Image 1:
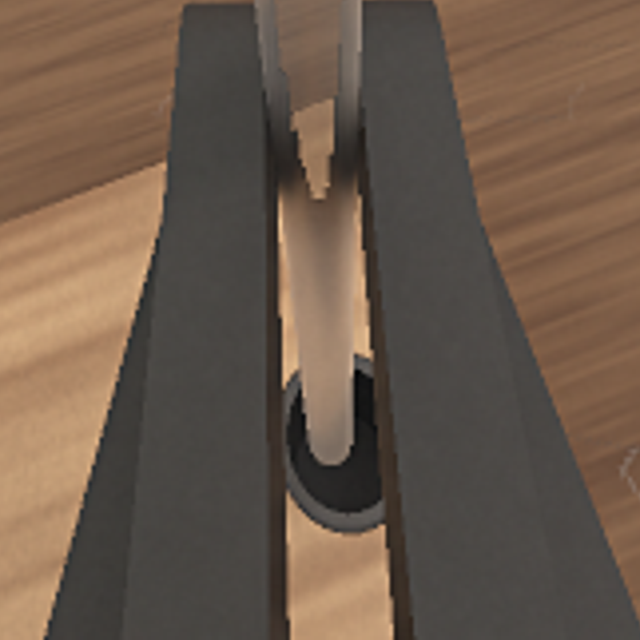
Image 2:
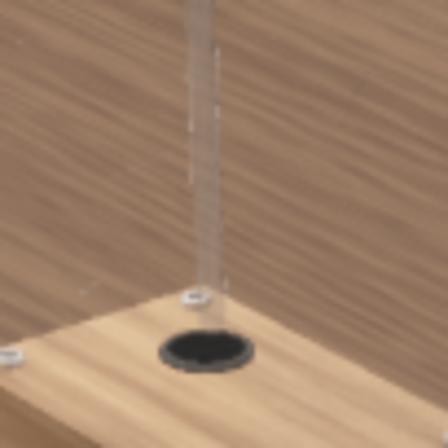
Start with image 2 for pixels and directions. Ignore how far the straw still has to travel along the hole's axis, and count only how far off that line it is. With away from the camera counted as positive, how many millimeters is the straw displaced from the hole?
-1 mm
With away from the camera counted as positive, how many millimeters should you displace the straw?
1 mm
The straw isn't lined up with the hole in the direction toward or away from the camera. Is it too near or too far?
Too near
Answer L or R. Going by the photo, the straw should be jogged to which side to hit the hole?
L
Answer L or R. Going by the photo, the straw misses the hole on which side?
R
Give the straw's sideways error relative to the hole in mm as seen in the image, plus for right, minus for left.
+1 mm
